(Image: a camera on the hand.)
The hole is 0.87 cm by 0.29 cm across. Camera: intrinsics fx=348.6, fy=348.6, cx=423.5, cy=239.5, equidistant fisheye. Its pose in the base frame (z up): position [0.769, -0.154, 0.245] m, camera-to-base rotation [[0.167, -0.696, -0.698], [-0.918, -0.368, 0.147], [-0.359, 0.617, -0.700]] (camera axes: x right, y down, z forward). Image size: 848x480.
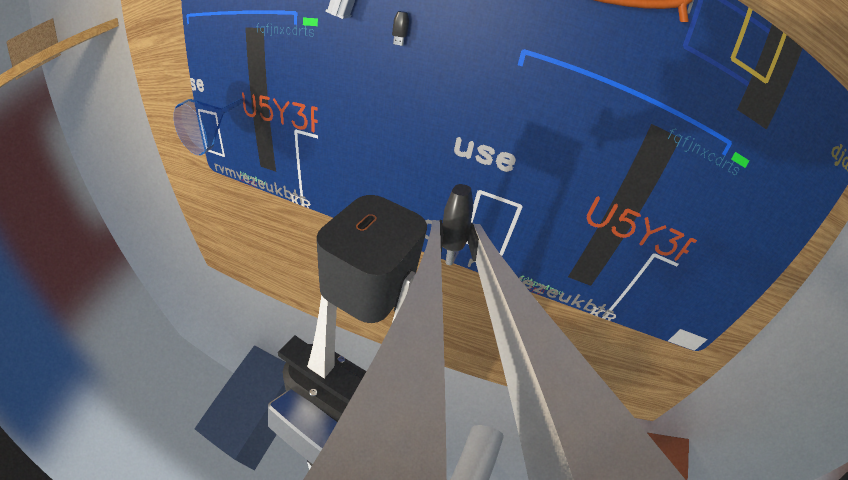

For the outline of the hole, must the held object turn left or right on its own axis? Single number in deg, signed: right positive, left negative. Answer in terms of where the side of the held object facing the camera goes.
-5
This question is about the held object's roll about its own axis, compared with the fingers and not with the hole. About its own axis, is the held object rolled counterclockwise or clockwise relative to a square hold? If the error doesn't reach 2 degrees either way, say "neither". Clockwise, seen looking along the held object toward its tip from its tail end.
clockwise
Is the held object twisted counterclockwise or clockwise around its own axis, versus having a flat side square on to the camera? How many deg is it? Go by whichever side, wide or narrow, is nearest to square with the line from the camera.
13 degrees clockwise
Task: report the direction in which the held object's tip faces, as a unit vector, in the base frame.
[-0.98, -0.15, 0.10]
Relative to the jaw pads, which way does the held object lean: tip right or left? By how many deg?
0 degrees
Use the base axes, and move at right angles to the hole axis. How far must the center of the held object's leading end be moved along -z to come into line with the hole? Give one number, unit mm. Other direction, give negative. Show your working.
Move right ≈ -31.2 mm, along [-0.01, -0.97, -0.26]
Move farther from the camera ≈ 9.6 mm, along [-0.03, 0.26, -0.97]
z: -31.2 × -0.26 + 9.6 × -0.97 = -1.2 mm
So: +1.2
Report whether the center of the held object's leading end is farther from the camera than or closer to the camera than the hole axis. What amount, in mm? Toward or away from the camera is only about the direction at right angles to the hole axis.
9.6 mm closer
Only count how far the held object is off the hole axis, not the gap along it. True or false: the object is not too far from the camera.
True
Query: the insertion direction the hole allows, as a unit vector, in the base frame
[-1.00, 0.00, 0.03]
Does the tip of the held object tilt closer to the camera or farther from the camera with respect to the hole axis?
closer
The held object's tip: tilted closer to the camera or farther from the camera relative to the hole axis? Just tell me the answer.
closer
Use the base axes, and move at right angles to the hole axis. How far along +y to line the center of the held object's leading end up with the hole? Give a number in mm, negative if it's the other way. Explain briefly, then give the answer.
Move right ≈ -31.2 mm, along [-0.01, -0.97, -0.26]
Move farther from the camera ≈ 9.6 mm, along [-0.03, 0.26, -0.97]
y: -31.2 × -0.97 + 9.6 × 0.26 = 32.8 mm
So: +32.8
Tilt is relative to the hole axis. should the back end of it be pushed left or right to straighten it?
right
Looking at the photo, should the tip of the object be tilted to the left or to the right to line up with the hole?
To the left.
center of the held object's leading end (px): x=452, y=258
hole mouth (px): x=366, y=222
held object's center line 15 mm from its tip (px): x=457, y=220
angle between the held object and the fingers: 71 degrees
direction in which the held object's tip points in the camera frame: [-0.06, 0.80, 0.59]
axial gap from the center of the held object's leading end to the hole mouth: 0.5 mm
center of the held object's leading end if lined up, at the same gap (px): x=366, y=221
